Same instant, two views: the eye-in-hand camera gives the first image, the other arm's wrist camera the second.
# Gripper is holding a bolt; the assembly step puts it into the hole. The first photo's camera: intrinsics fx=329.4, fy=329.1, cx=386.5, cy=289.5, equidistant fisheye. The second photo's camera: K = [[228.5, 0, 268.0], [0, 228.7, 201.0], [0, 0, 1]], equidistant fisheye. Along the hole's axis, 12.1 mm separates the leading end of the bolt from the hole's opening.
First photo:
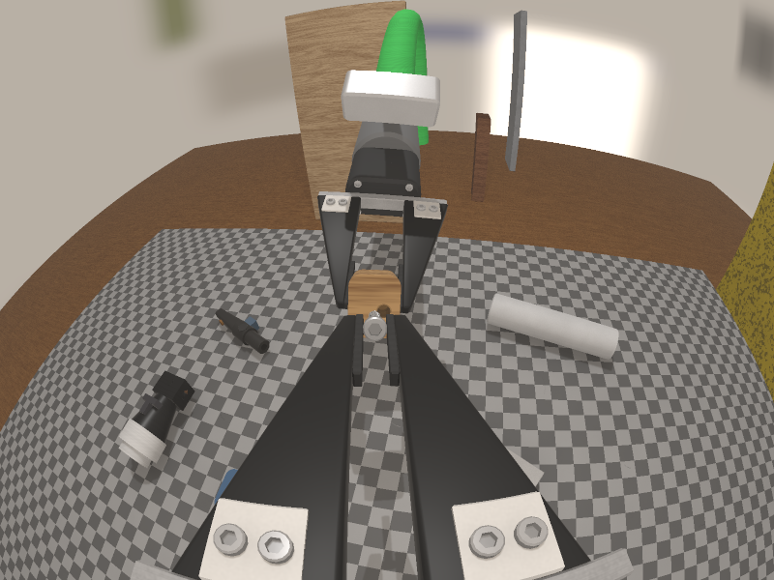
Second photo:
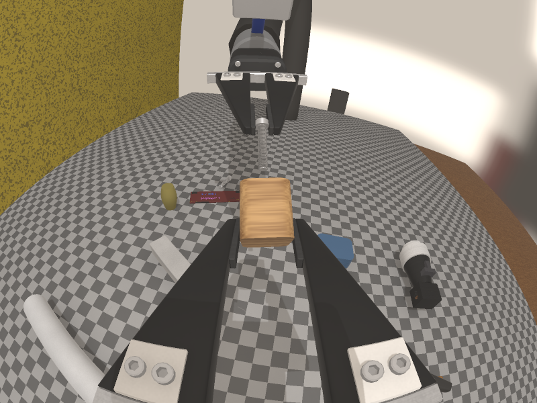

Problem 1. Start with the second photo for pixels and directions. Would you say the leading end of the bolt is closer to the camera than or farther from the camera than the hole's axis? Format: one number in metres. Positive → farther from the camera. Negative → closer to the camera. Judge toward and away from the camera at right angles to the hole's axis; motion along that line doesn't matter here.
-0.0003
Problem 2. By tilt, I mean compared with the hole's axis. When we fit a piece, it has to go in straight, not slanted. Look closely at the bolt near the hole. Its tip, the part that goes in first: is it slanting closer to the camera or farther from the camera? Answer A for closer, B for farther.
B
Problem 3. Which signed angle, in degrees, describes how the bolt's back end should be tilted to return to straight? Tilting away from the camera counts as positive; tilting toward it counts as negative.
+5°
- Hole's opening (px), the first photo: (383, 311)
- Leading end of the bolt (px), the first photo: (374, 316)
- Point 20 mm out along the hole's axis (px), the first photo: (385, 322)
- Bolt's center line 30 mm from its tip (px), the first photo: (375, 329)
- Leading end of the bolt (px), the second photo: (263, 169)
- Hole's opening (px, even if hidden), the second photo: (255, 191)
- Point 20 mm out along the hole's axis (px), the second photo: (254, 157)
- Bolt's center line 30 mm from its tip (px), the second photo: (261, 121)
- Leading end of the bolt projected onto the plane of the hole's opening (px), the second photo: (263, 191)
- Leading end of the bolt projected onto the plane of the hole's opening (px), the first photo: (374, 310)
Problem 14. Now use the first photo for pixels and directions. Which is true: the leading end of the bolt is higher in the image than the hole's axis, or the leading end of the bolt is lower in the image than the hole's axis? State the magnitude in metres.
Higher, 0.0006 m
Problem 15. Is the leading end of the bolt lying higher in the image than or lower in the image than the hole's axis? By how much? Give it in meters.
Higher, 0.0006 m
